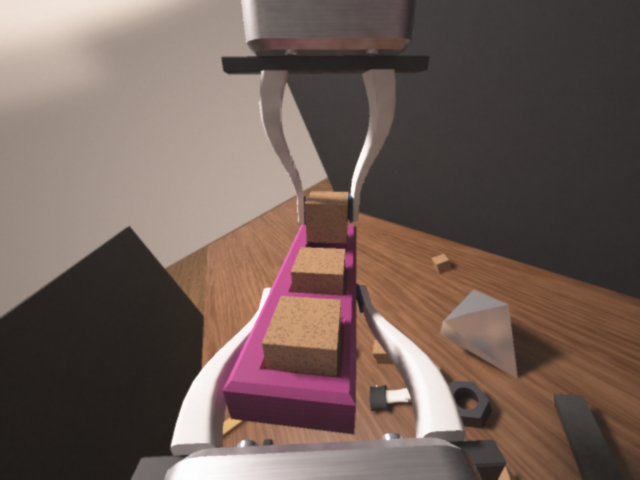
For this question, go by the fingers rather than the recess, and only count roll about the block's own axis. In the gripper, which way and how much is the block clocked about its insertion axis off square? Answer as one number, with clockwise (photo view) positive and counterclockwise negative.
12.7°
